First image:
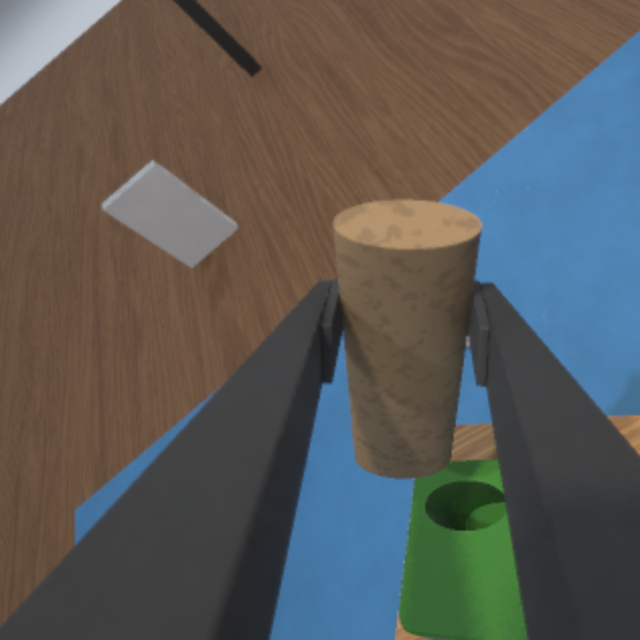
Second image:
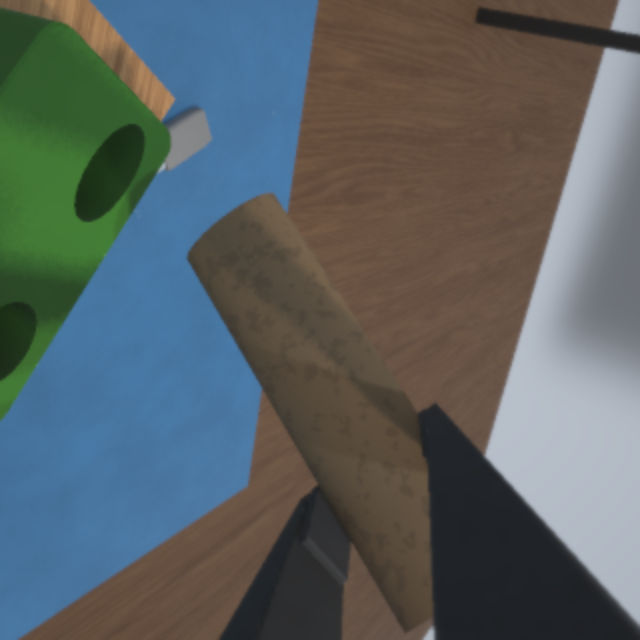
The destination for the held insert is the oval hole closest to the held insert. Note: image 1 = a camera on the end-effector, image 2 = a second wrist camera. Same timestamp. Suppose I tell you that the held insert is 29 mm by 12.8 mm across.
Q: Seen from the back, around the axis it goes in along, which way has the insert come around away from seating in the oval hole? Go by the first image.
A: Counterclockwise

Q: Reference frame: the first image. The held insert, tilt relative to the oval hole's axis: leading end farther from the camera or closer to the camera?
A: farther

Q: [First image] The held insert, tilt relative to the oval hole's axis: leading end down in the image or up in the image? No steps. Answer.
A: down

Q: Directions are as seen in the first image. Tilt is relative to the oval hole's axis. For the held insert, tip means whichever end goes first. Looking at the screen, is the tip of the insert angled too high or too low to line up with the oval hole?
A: Too low
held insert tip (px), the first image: [402, 456]
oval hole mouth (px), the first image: [464, 505]
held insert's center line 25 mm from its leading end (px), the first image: [403, 417]
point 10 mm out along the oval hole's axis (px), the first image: [450, 497]
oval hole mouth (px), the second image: [110, 172]
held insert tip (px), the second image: [231, 227]
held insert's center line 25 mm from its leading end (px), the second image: [277, 303]
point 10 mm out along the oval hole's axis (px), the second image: [136, 182]
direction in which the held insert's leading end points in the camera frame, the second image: [-0.54, -0.79, 0.29]
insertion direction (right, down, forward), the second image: [-0.86, -0.34, 0.38]
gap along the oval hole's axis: 44 mm
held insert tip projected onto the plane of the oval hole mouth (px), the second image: [114, 184]
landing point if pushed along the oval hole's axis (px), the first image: [470, 495]
